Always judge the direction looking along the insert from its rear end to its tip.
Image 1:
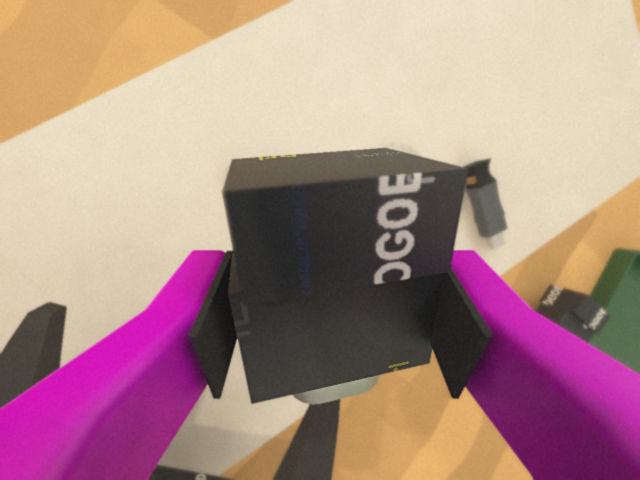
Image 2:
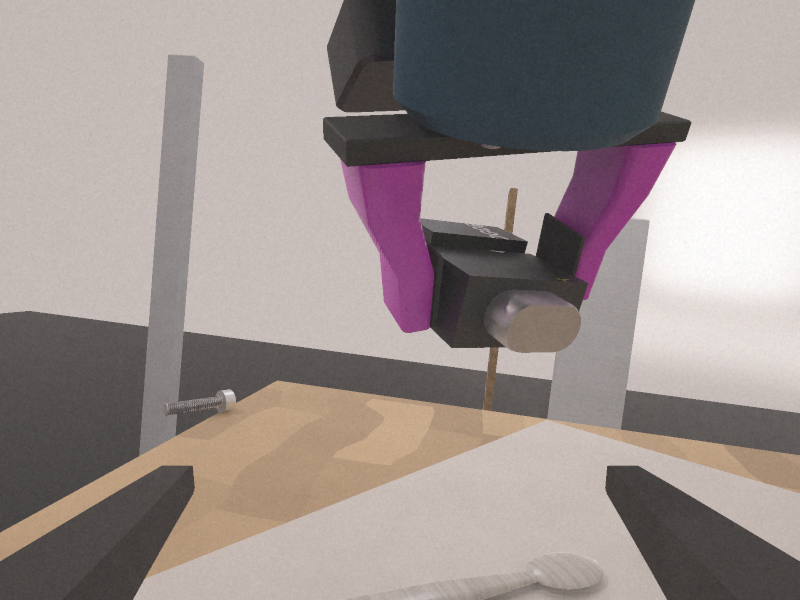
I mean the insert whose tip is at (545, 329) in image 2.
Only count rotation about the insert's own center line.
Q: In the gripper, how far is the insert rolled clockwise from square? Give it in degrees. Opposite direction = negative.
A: -13
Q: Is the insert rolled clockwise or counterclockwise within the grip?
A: counterclockwise
